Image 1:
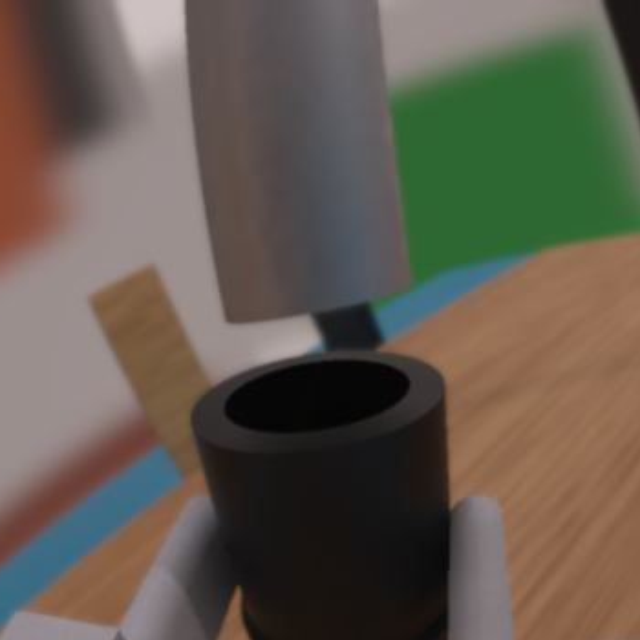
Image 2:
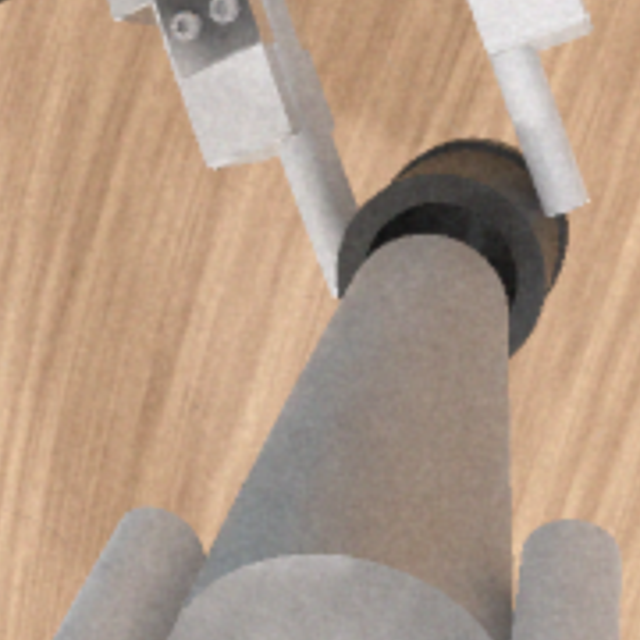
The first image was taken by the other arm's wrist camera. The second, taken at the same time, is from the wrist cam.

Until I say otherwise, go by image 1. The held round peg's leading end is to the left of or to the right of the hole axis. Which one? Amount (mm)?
Right, 1.6 mm
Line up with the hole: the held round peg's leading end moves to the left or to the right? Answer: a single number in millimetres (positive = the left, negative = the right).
1.6
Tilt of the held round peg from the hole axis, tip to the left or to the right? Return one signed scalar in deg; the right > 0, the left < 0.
4
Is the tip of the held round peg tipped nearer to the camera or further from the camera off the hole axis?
Nearer
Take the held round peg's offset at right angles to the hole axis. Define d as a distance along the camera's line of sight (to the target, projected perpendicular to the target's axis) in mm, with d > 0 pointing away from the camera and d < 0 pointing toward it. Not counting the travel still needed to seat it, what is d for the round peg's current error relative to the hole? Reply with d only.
2.1
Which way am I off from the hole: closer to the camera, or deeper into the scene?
Deeper into the scene.
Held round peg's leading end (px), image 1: (317, 298)
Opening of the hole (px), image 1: (316, 390)
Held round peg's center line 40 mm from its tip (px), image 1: (281, 9)
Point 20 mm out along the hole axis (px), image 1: (300, 240)
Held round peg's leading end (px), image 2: (426, 315)
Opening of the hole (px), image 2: (439, 279)
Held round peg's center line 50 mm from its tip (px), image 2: (394, 443)
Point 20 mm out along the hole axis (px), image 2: (416, 312)
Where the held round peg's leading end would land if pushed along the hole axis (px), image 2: (439, 295)
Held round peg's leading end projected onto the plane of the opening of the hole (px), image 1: (327, 383)
